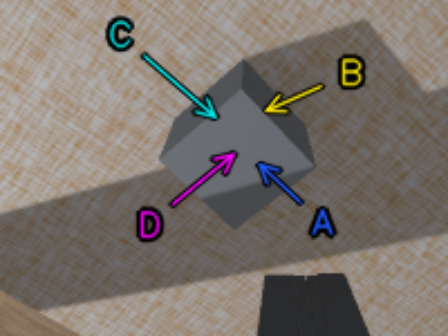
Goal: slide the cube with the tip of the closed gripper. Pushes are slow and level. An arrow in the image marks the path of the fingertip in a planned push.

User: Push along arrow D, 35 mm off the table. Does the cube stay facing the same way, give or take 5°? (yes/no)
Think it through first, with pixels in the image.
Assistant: The push goes from (172, 204) to (233, 154).
In the image, it goes mostly right.
The center of mass is at (239, 141). Projected to the push's height, it's at (238, 149).
The push's line passes through the center of mass.
Pushing right, through the center of mass, slides it with almost no turn.
Answer: yes
